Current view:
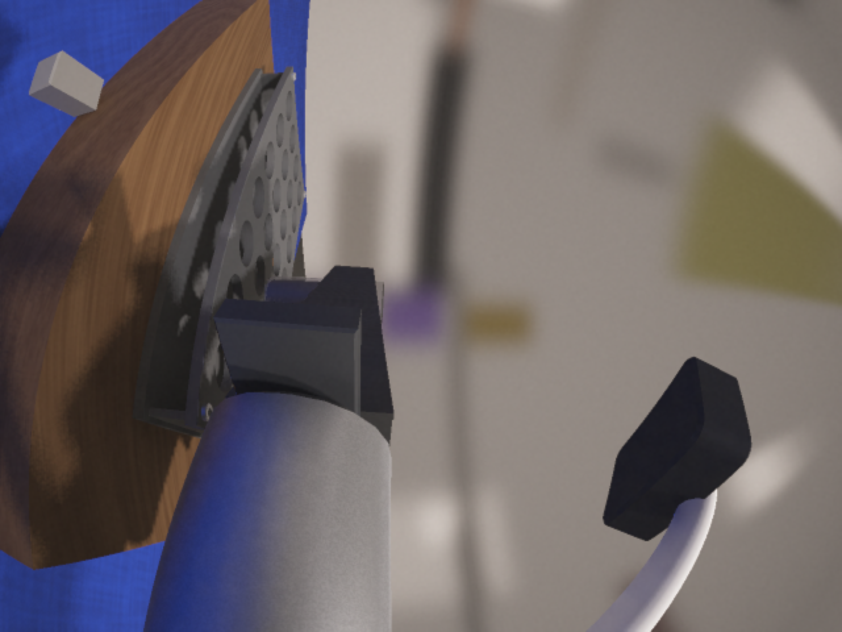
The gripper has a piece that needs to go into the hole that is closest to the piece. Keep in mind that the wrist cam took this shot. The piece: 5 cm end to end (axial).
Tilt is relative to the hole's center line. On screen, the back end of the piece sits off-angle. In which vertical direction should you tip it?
Up
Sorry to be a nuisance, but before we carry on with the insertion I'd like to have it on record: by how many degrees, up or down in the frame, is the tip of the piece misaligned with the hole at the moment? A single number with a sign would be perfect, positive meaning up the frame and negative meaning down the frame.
+2°
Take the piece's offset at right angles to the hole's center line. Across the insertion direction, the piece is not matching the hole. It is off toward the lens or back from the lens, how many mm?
Back from the lens, 4.8 mm.
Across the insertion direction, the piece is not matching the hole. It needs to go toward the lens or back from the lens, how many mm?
Toward the lens, 4.8 mm.
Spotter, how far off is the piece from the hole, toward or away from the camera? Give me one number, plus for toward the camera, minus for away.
-4.8 mm
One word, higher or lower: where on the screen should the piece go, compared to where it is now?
lower
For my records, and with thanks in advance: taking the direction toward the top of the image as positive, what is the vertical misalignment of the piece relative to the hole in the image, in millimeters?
+1.0 mm
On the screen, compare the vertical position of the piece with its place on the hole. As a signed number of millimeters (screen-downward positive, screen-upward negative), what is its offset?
-1.0 mm
